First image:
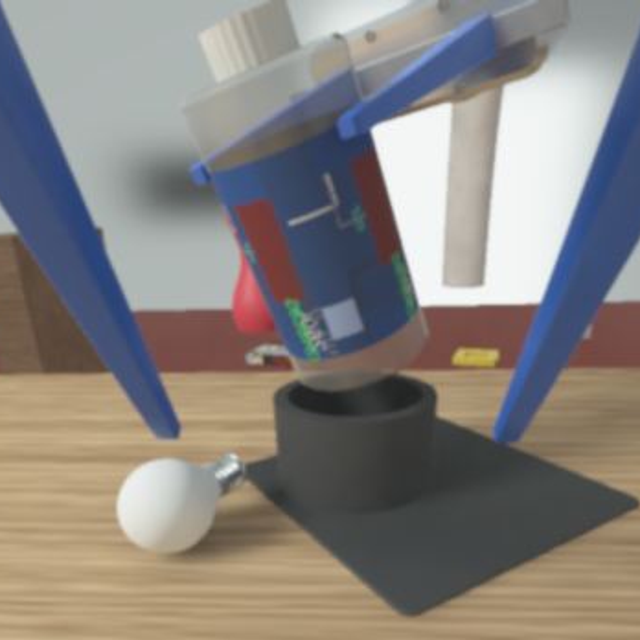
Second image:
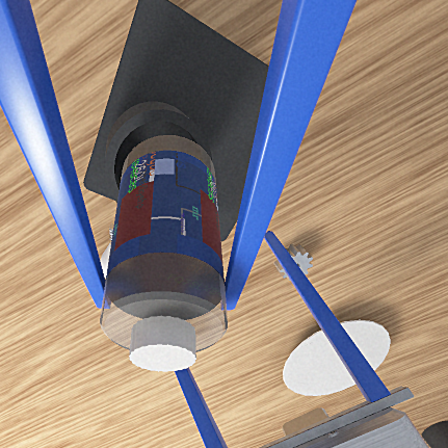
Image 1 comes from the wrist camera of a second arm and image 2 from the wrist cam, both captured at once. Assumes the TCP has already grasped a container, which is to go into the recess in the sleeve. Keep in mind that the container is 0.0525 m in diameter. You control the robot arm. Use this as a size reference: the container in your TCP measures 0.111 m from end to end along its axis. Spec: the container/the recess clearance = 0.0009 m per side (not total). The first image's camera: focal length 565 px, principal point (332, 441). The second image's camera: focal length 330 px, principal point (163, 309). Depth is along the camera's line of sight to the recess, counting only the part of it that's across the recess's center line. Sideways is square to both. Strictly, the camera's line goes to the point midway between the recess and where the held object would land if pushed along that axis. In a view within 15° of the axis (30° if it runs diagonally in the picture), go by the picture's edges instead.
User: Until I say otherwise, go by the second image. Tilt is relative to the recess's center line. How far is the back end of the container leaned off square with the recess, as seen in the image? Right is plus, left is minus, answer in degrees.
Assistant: -15°
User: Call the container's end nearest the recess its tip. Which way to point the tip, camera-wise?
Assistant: Away from the camera.
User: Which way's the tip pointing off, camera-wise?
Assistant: Toward the camera.
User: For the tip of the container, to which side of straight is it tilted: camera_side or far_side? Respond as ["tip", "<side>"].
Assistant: ["tip", "camera_side"]
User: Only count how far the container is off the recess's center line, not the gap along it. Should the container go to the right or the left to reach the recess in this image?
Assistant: The left
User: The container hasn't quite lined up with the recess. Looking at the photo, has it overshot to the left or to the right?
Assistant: It has overshot to the right.
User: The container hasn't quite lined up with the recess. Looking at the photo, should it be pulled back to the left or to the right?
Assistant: It should be pulled back to the left.
